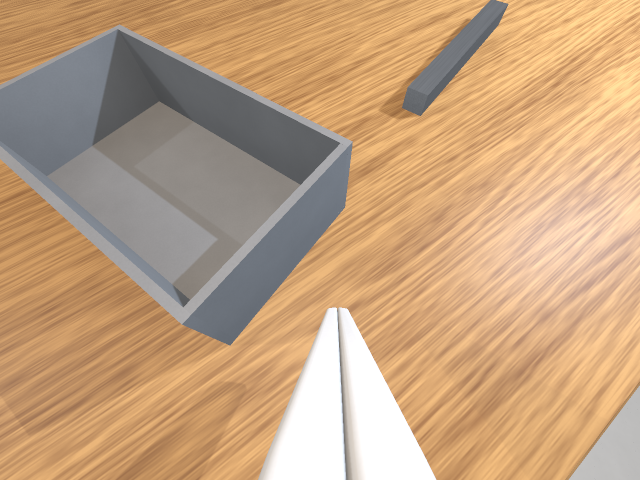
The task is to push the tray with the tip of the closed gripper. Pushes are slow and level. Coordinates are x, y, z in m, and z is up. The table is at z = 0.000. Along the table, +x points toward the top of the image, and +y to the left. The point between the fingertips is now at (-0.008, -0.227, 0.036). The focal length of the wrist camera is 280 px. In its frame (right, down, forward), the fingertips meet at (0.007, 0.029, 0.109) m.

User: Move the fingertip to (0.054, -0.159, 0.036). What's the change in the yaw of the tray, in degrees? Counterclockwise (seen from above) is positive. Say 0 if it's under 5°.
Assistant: 0

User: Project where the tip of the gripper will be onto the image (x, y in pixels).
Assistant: (196, 187)

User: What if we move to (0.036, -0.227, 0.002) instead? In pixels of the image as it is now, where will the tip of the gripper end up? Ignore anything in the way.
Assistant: (332, 250)

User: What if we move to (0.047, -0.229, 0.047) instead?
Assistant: (338, 183)

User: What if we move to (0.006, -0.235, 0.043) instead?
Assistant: (357, 273)

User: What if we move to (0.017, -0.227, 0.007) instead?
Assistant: (333, 278)

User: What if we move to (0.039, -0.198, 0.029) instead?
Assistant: (275, 221)
